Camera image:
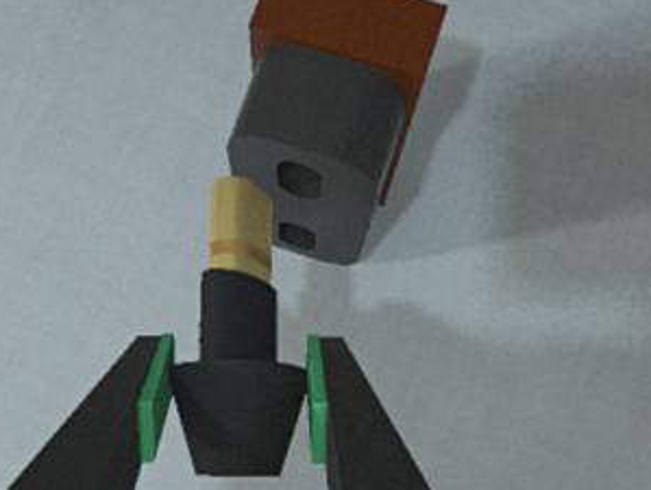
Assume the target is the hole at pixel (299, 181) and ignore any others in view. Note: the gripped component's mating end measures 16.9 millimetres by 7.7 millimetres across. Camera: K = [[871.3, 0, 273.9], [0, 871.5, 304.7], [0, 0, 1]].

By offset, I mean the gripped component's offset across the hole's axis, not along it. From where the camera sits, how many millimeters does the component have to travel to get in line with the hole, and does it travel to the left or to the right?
10.0 mm, to the right
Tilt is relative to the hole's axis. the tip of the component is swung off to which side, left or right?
left
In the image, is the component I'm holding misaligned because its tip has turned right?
No
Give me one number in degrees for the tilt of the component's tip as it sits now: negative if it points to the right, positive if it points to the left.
+18°
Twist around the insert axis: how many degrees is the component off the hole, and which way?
22°, counterclockwise
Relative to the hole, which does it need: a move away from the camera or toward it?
away
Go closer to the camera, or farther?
Farther.
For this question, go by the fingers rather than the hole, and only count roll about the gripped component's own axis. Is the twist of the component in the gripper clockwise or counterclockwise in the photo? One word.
counterclockwise
